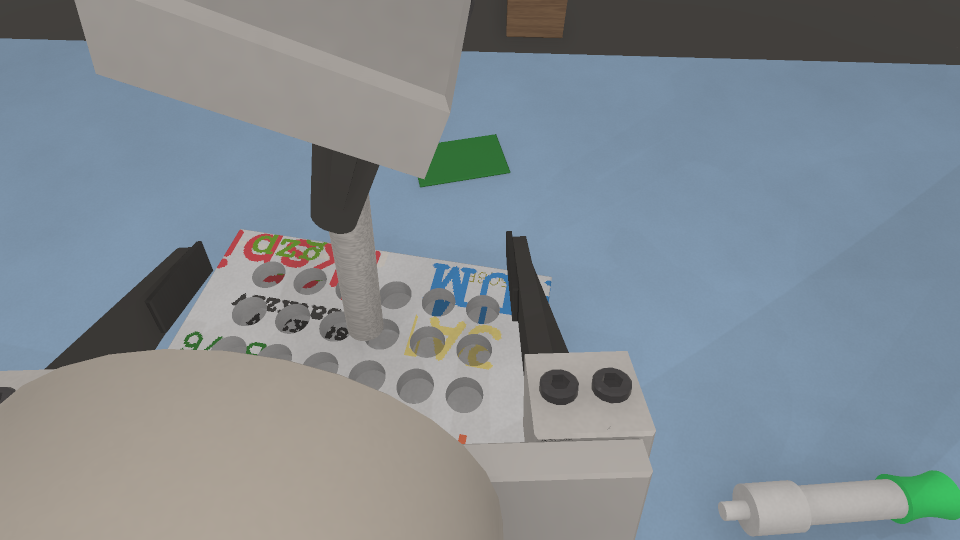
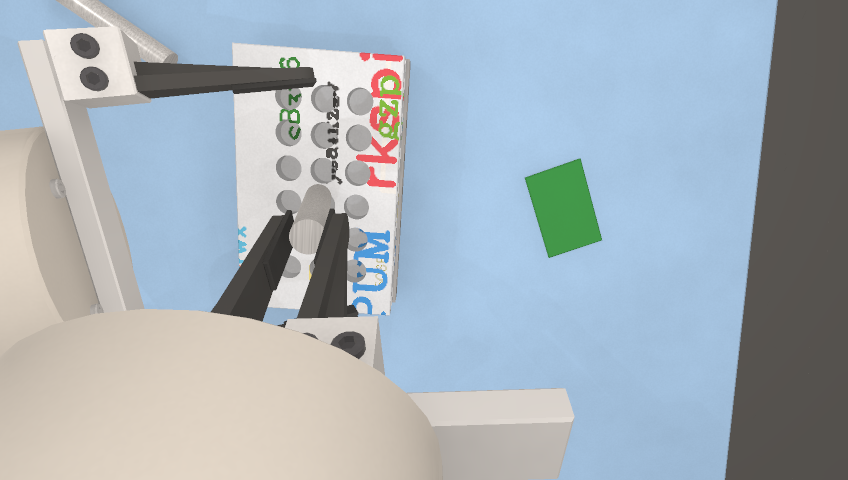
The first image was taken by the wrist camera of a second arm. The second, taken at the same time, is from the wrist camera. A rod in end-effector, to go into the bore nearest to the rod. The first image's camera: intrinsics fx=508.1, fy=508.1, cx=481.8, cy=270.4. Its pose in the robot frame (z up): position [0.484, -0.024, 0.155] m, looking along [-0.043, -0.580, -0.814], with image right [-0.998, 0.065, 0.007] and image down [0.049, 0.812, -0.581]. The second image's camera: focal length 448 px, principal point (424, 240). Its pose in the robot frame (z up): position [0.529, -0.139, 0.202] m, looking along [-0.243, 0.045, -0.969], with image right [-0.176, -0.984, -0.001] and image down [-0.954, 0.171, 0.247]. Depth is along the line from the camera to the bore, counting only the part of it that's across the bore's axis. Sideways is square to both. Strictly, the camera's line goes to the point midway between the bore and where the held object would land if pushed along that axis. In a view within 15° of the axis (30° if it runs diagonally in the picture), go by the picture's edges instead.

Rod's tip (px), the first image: (365, 326)
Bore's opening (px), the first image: (381, 333)
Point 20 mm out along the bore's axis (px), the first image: (369, 295)
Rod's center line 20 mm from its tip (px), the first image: (358, 275)
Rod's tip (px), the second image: (318, 196)
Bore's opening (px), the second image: (322, 204)
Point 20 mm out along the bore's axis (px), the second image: (310, 214)
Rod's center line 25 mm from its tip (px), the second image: (314, 211)
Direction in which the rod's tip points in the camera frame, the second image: [-0.17, -0.28, 0.94]
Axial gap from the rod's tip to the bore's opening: 4 mm
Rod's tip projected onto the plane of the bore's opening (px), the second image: (320, 195)
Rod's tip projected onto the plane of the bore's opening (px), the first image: (368, 333)

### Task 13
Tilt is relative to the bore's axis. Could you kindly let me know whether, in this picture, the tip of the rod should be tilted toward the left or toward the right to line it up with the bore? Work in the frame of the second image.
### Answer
The tip should be tilted toward the right.

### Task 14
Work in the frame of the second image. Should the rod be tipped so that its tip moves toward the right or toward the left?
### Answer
Its tip should move toward the right.

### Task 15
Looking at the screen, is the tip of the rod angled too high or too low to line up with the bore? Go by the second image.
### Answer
Too high

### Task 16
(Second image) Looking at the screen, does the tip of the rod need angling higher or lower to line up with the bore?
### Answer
Lower

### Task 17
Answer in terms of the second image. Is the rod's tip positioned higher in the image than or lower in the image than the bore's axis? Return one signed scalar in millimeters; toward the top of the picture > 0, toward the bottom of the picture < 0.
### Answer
+4

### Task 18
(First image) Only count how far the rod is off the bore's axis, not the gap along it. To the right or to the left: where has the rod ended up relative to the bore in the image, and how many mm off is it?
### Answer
To the left, 4 mm

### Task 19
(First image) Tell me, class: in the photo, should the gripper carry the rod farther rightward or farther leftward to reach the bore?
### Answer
It should carry it farther rightward.
